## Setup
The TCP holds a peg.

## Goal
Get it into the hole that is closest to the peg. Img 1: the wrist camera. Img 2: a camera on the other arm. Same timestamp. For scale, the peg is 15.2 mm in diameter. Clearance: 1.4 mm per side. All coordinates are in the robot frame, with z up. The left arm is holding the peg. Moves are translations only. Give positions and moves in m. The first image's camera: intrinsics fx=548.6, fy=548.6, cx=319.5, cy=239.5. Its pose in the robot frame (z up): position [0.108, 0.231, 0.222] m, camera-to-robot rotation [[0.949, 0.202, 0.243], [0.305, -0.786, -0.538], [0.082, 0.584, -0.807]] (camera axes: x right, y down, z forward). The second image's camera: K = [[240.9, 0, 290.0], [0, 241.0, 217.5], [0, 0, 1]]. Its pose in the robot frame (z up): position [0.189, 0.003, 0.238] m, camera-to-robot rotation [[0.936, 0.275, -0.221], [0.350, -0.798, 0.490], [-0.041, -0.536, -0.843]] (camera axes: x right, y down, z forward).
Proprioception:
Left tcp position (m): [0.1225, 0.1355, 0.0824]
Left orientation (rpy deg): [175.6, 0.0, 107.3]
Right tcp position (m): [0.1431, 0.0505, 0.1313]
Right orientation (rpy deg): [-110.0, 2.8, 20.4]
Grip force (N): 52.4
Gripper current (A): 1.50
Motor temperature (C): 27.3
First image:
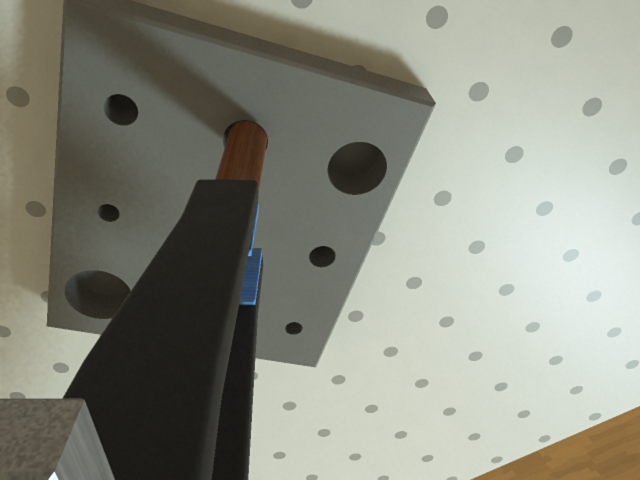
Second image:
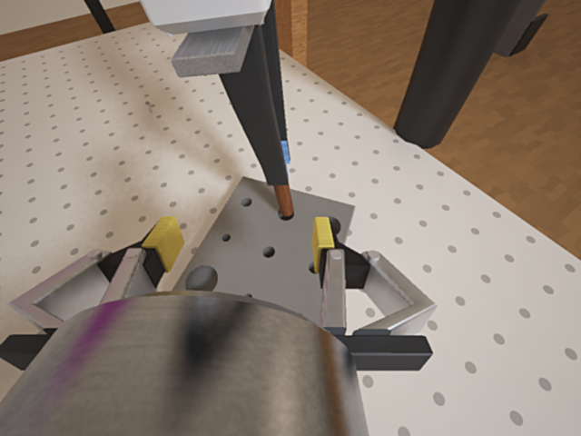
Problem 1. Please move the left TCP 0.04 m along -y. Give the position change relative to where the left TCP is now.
[0.0000, -0.0400, 0.0000]
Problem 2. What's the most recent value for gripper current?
1.50 A
